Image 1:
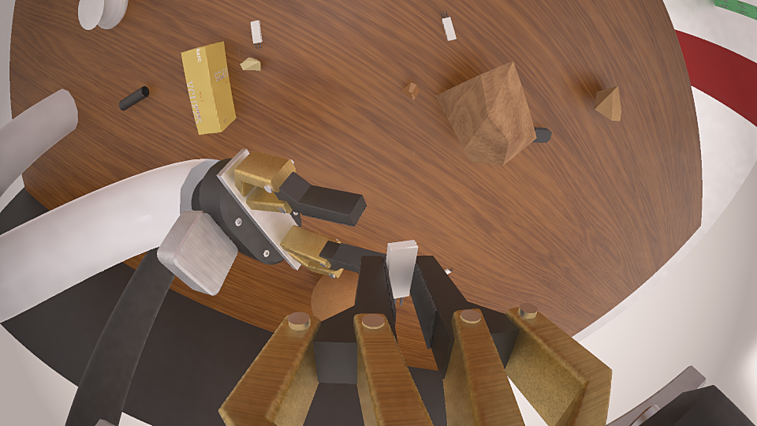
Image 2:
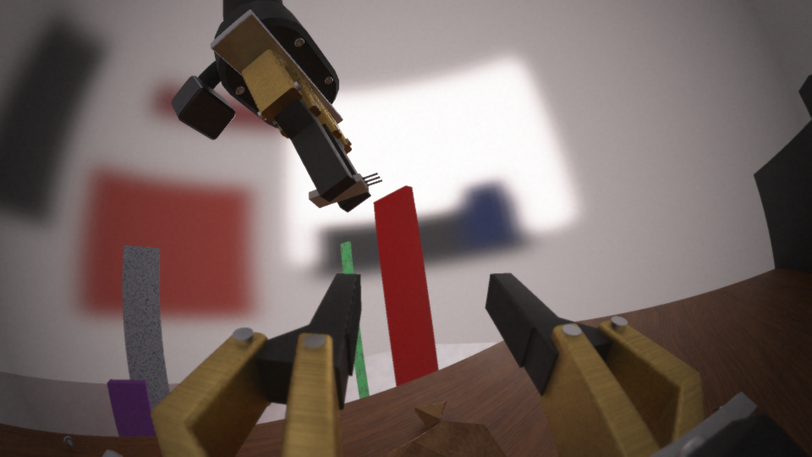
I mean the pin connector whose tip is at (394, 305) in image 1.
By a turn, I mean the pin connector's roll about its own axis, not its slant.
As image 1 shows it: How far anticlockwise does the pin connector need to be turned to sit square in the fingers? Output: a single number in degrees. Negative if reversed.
-11

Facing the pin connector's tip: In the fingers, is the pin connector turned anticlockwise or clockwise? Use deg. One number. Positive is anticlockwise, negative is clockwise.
-11

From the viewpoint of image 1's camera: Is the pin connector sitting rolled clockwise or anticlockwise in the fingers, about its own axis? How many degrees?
anticlockwise, 11°

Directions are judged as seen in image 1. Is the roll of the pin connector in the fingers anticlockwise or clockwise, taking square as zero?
anticlockwise
